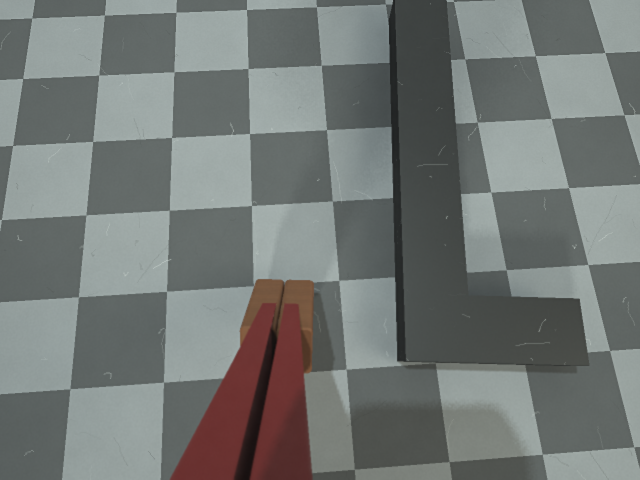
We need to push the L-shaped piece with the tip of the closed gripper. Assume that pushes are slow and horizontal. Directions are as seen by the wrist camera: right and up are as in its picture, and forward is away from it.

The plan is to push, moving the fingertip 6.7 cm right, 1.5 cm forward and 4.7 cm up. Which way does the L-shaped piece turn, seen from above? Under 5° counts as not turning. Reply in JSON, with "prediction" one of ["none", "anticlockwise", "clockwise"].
{"prediction": "none"}
